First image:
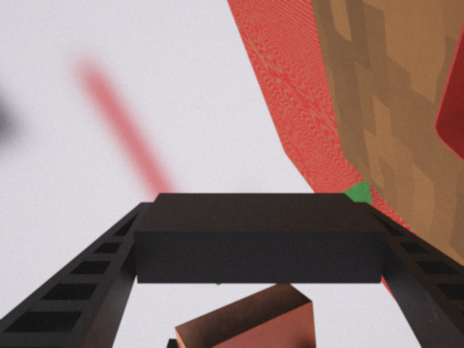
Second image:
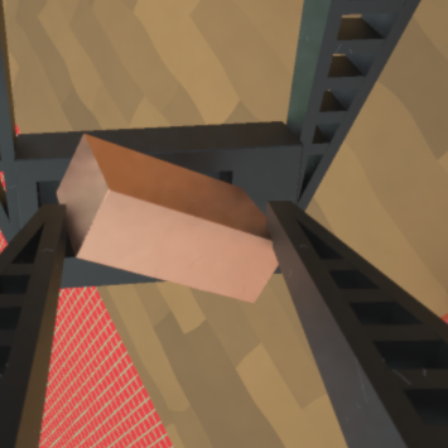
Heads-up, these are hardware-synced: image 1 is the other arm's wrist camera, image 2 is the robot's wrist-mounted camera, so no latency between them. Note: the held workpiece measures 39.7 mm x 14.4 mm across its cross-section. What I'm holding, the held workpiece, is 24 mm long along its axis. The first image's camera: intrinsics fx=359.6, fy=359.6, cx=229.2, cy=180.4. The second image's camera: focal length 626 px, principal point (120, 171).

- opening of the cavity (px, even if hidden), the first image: (236, 257)
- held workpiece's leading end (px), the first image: (244, 313)
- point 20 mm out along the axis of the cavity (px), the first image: (235, 311)
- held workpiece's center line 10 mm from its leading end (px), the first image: (248, 341)
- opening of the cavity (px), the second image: (136, 215)
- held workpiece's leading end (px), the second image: (152, 190)
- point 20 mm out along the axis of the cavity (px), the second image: (147, 261)
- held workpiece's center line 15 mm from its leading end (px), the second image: (173, 225)
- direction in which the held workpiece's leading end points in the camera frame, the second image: [-0.23, -0.45, 0.86]
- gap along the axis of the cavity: 12 mm
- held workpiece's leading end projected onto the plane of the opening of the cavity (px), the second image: (145, 167)
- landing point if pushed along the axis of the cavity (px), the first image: (244, 277)
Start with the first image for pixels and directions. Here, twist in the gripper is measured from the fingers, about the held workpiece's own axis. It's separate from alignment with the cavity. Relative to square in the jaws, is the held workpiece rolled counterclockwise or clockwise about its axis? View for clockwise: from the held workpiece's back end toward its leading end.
clockwise
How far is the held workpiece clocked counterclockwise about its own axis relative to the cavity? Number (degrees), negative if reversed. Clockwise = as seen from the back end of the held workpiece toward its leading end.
-26
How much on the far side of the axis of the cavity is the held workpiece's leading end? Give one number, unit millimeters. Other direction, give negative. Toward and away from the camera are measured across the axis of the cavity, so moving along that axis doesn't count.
-13
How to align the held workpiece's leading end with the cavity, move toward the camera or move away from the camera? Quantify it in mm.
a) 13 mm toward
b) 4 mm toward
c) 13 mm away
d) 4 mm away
c
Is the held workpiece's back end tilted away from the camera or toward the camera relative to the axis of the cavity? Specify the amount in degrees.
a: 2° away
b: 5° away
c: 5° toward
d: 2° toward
a
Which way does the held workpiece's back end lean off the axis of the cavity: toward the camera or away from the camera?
away
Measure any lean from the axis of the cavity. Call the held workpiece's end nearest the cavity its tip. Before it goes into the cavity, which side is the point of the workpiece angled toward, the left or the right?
It's angled toward the left.
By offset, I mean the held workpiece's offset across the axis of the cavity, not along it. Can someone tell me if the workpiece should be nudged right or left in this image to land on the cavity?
It should be nudged left.
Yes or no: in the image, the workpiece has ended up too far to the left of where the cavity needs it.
No
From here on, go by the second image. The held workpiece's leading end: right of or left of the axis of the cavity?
right
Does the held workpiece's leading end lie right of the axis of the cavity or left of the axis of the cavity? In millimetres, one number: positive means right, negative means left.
+5
